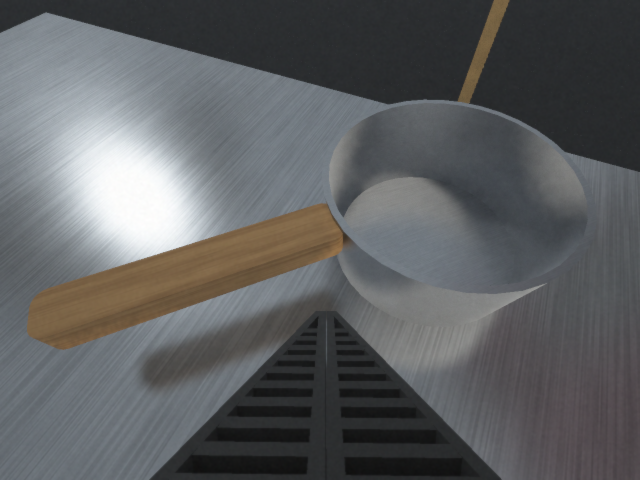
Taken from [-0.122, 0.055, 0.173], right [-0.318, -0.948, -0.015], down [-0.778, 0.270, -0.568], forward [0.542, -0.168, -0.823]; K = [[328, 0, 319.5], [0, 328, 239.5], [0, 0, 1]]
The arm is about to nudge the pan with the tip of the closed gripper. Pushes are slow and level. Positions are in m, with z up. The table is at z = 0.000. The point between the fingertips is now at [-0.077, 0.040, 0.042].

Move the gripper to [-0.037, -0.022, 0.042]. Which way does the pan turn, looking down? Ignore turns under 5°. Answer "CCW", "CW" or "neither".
neither
